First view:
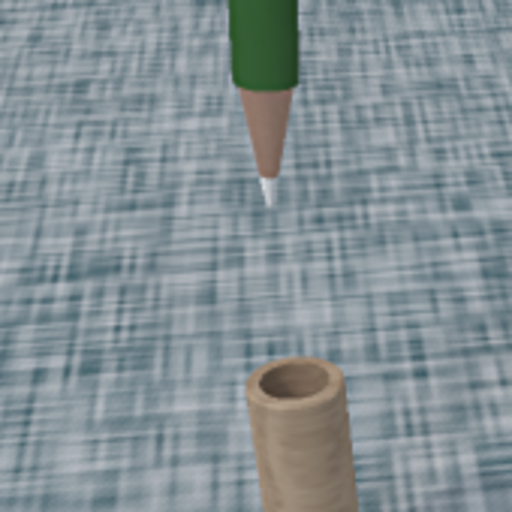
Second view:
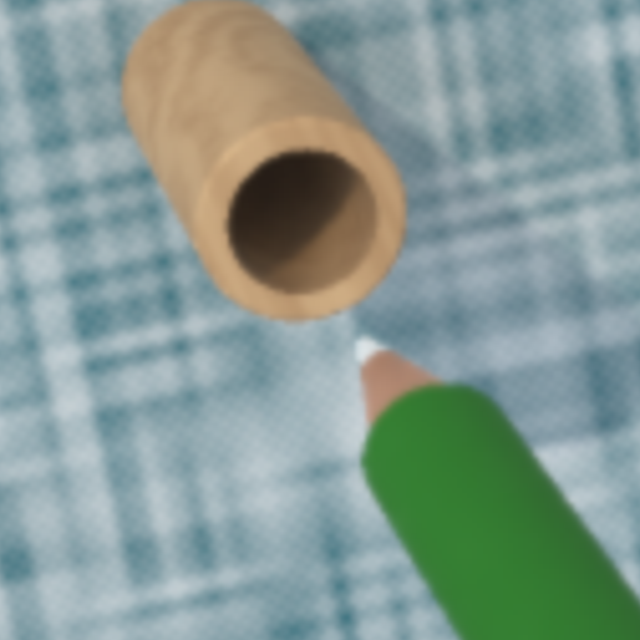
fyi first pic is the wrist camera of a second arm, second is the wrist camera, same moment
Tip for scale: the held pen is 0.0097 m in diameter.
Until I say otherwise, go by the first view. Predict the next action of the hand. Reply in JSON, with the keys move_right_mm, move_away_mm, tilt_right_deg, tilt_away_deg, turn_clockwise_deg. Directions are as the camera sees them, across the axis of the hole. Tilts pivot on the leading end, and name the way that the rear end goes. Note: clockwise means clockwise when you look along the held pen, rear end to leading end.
{"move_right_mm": 0.4, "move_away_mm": 1.2, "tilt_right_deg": -5, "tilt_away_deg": -2, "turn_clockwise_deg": 0}
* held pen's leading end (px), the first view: x=270, y=205
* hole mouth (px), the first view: x=294, y=380
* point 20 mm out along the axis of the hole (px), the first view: x=280, y=268
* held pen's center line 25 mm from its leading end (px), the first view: x=264, y=36
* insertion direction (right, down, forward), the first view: [0.02, 0.79, 0.62]
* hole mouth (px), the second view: x=302, y=221
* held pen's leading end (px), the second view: x=365, y=344
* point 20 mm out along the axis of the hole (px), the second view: x=352, y=297
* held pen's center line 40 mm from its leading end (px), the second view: x=535, y=600
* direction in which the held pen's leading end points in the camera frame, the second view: [-0.06, -0.37, 0.93]
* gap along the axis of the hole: 31.1 mm
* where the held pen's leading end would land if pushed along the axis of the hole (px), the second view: x=286, y=221
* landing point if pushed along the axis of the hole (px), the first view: x=293, y=384
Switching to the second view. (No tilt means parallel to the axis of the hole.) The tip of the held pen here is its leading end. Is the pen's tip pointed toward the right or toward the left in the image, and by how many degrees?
Toward the left, 3°
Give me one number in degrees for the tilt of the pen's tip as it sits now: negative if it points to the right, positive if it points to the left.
+3°
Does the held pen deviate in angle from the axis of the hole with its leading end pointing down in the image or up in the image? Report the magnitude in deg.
up, 4°
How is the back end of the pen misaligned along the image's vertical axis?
Tilted down
